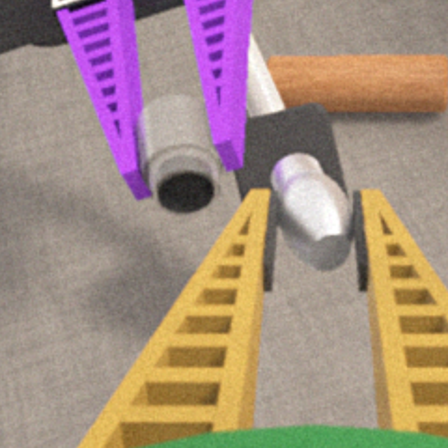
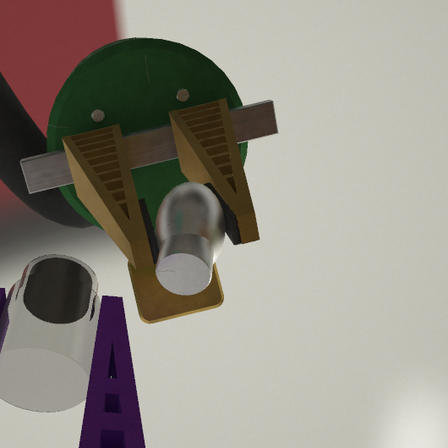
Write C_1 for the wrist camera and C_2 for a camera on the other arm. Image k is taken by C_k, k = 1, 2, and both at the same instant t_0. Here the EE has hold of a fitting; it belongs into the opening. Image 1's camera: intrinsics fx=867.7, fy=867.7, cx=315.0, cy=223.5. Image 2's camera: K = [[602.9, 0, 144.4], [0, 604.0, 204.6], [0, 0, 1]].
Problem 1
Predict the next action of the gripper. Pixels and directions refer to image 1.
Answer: Tilt the fitting's tail end 5° to the left and 5° away from the viewer, pivoting on its leading end. Shift the fitting 25 mm to the left. Then push it straight in.
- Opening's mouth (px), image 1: (186, 193)
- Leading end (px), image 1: (294, 173)
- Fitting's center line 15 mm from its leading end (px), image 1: (313, 215)
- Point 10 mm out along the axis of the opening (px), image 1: (191, 226)
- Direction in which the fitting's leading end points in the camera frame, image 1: [-0.28, -0.64, 0.72]
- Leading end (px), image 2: (183, 274)
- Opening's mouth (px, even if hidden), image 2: (60, 281)
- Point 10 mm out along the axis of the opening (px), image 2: (68, 247)
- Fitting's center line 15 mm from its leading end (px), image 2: (189, 231)
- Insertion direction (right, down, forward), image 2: [-0.05, 0.62, -0.79]
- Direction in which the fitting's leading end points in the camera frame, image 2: [-0.15, 0.54, -0.83]
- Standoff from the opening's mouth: 1 mm
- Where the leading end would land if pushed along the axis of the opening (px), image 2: (183, 277)
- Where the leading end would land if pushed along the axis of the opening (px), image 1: (294, 170)
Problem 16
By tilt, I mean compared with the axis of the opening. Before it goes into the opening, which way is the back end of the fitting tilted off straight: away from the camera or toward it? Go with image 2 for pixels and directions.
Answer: The back end is tilted 4° away from the camera.
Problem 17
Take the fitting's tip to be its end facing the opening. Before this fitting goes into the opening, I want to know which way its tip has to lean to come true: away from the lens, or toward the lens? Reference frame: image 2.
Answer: Away from the lens
